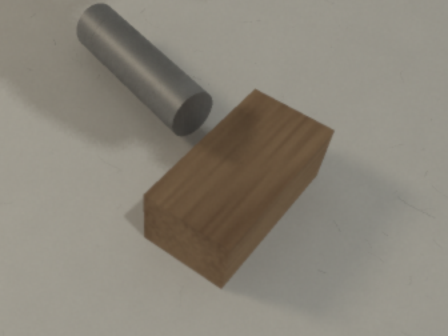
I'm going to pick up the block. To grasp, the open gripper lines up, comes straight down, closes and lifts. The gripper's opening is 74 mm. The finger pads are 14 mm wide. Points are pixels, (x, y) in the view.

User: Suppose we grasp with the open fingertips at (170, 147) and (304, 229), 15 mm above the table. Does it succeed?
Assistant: Yes
